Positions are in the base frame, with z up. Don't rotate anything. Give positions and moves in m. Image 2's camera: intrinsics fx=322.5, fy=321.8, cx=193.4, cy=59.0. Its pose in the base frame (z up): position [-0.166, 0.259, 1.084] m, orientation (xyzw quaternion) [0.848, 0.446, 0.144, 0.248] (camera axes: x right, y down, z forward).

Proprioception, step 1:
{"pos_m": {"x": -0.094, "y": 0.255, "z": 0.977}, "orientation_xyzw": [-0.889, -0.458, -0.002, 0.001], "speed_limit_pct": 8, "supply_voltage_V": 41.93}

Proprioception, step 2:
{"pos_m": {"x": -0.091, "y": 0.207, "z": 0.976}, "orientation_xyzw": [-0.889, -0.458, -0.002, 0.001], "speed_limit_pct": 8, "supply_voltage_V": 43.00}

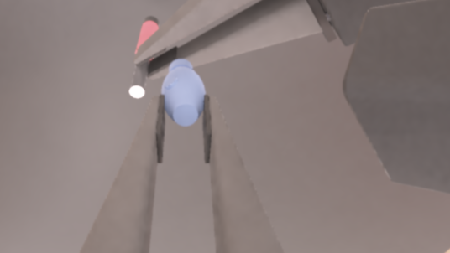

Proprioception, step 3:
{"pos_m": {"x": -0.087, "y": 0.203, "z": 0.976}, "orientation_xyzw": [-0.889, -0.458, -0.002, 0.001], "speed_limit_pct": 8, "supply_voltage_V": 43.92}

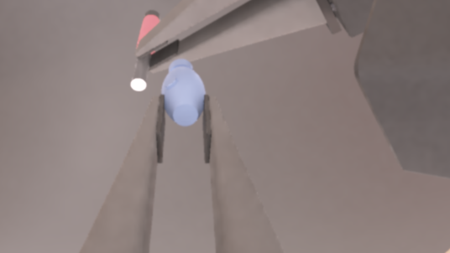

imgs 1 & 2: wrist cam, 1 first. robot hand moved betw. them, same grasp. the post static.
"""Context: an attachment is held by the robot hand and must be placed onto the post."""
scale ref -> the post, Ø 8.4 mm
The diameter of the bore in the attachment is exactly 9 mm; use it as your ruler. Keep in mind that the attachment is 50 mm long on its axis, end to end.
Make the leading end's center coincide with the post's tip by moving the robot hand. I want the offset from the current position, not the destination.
{"x": -0.005, "y": -0.027, "z": -0.002}
